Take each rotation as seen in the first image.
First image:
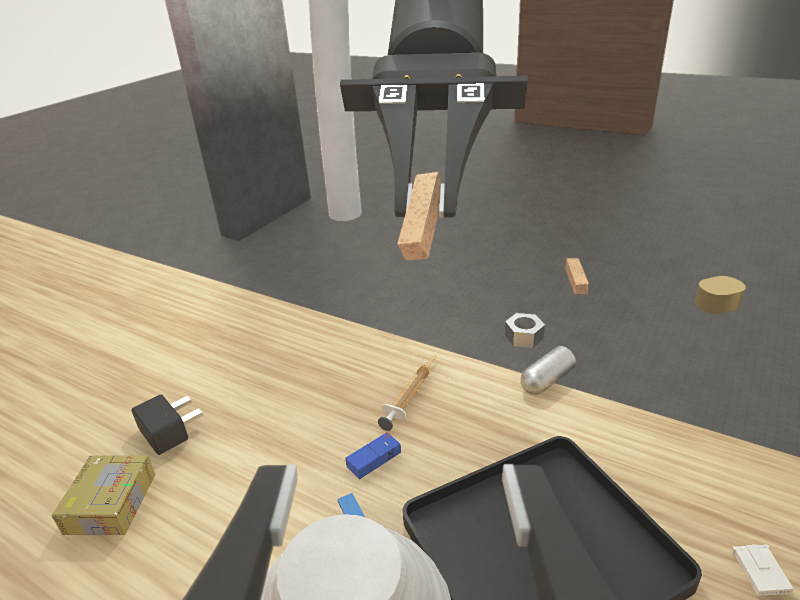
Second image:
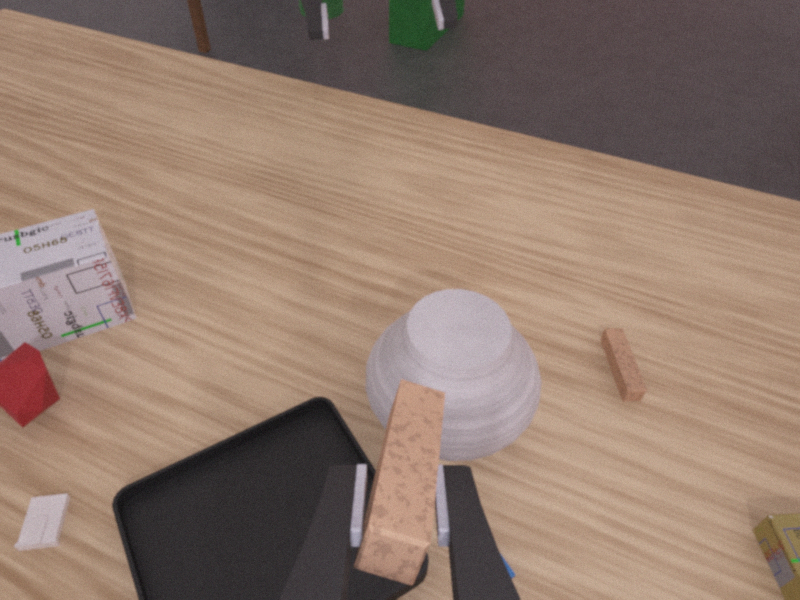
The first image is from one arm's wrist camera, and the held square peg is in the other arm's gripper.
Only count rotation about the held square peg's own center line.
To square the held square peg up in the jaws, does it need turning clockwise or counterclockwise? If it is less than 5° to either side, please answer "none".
Clockwise
